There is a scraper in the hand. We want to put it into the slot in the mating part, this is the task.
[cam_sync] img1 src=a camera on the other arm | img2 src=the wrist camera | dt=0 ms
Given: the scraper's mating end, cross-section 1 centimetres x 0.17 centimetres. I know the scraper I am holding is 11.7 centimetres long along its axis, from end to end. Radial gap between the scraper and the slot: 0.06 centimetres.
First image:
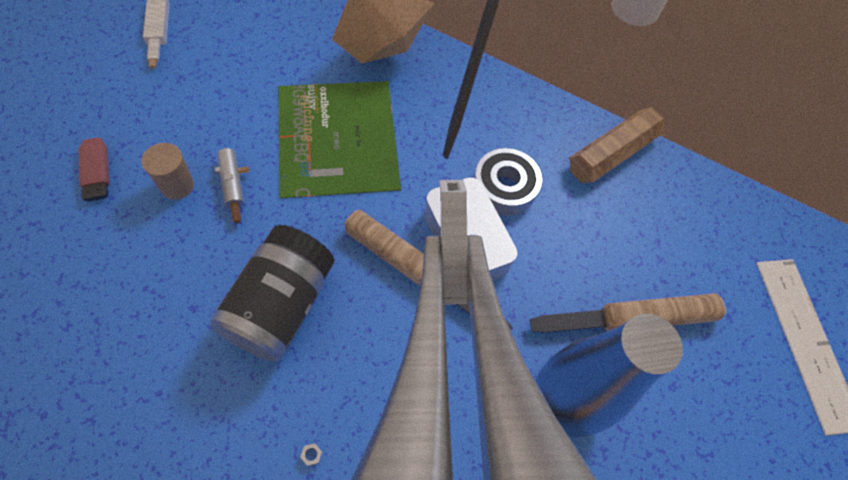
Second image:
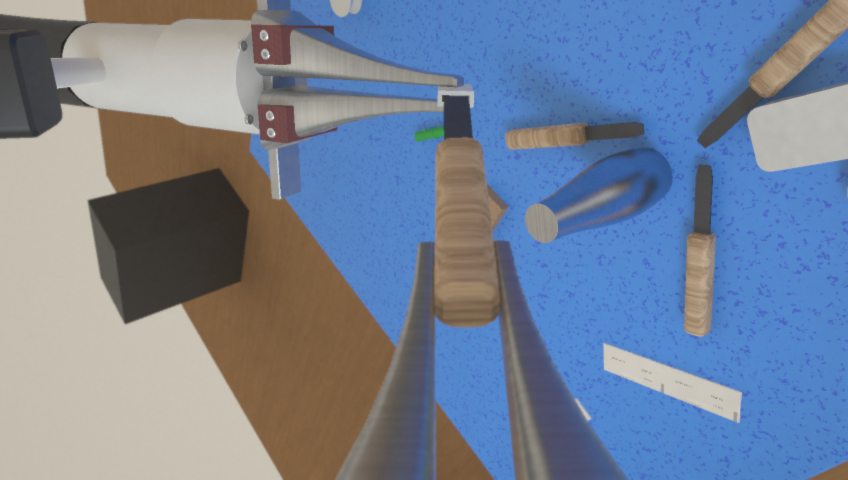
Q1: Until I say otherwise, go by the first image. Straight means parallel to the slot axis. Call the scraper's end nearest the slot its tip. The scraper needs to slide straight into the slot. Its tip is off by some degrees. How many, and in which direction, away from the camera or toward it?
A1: 2 degrees, toward the camera.
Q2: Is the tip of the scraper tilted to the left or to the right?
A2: The tip is tilted to the left.
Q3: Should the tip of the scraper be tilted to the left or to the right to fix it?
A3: The tip should be tilted to the right.
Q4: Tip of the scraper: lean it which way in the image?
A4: Right
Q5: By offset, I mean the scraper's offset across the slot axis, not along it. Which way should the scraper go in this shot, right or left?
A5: It should go right.
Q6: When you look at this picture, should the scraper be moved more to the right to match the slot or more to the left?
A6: right
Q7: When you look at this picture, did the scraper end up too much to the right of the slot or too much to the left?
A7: left
